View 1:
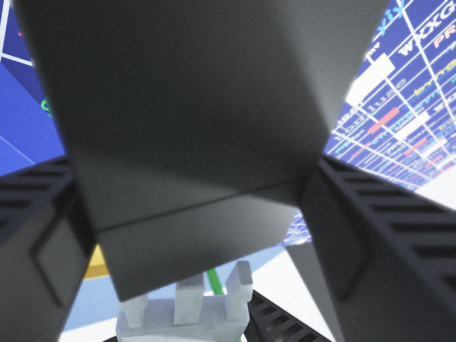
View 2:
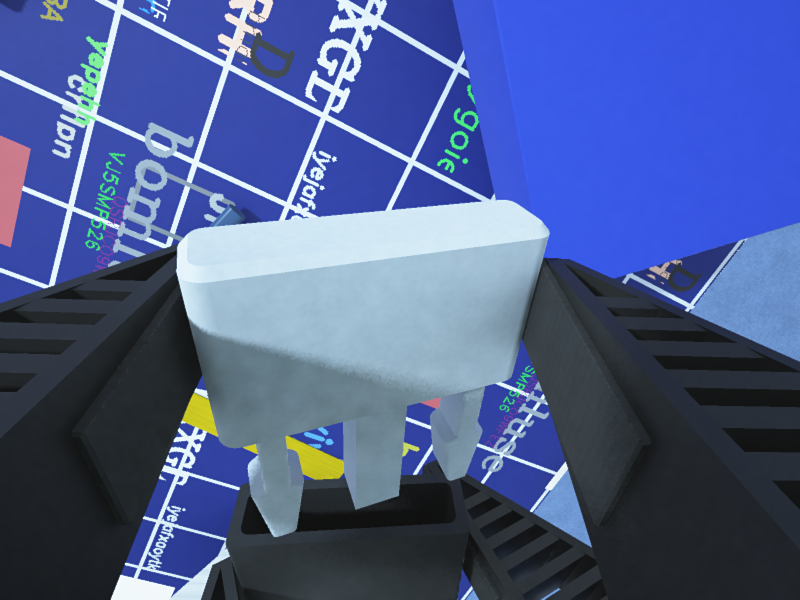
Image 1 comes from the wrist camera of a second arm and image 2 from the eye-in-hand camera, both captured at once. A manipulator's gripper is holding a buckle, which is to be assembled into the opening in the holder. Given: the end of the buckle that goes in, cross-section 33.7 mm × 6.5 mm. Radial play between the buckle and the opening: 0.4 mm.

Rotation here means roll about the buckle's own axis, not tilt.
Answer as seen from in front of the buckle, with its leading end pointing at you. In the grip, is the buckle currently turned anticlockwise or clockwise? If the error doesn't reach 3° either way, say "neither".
clockwise
